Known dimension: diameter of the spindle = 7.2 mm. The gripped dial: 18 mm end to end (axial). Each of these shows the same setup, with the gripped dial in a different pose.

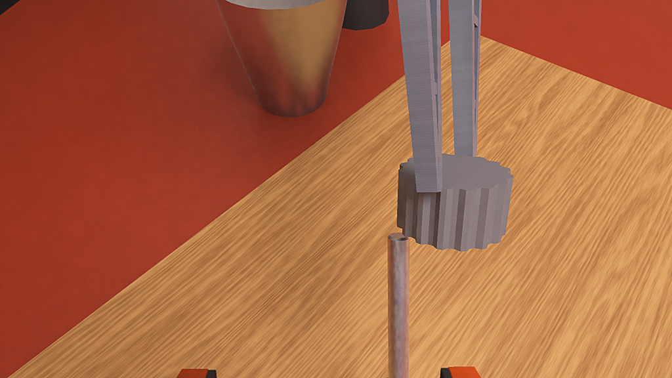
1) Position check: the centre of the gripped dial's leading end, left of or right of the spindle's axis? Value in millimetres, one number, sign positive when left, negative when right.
-15.8
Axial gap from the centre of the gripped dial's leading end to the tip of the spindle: 4.7 mm

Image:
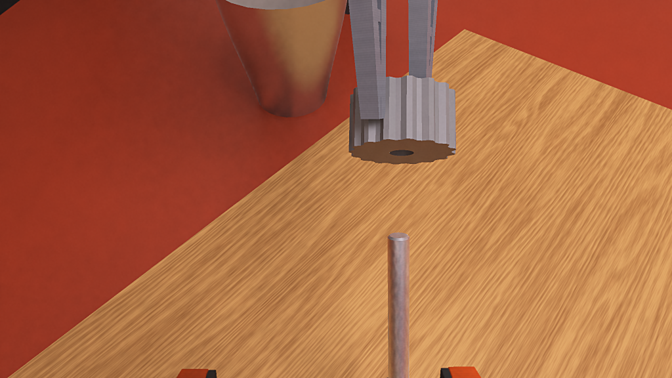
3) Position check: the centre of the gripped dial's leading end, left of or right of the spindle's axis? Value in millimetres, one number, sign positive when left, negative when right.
-0.9
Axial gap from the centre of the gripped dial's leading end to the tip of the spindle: 27.0 mm

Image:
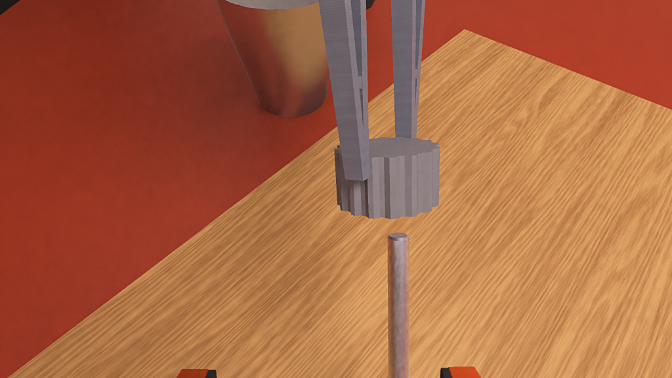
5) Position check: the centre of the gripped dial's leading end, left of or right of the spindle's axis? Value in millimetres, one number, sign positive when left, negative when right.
3.5
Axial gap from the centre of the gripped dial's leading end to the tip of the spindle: 10.9 mm

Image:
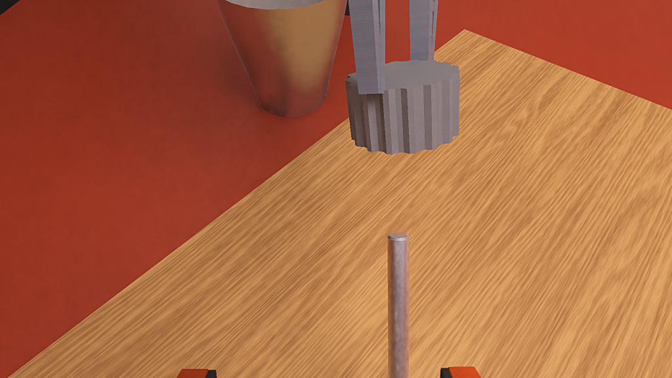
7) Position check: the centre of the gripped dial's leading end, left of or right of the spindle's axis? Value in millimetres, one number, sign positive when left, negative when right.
-1.7
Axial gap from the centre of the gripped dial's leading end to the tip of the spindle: 33.2 mm
